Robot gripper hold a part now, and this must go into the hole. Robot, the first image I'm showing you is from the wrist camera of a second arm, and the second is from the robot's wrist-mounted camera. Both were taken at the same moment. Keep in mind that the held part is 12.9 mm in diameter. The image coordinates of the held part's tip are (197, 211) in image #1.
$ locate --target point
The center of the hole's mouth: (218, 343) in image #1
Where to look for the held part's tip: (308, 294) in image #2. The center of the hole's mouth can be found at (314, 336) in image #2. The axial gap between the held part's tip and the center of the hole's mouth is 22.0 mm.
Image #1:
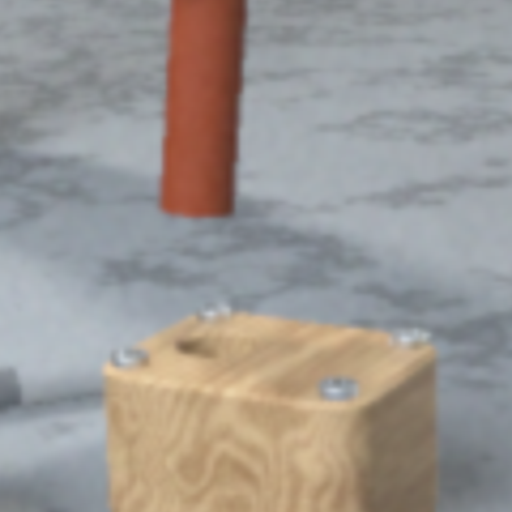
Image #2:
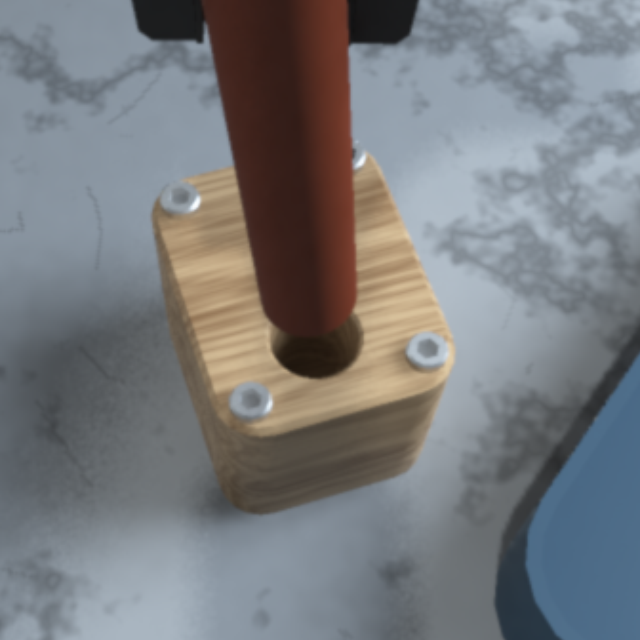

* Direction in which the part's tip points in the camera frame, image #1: [-0.07, 0.98, 0.21]
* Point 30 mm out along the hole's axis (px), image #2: (326, 214)
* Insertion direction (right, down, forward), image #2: [0.00, 0.32, 0.95]
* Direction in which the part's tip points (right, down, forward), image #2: [0.11, 0.33, 0.94]
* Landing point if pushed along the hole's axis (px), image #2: (302, 374)
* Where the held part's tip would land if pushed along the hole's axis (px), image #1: (200, 333)
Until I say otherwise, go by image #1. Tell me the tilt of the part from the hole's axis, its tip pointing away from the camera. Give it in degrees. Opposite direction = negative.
-3.8
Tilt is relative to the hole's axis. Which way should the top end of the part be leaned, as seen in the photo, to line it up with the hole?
Left
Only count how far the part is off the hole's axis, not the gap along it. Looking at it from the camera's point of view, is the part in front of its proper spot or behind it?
behind
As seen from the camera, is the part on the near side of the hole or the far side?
far
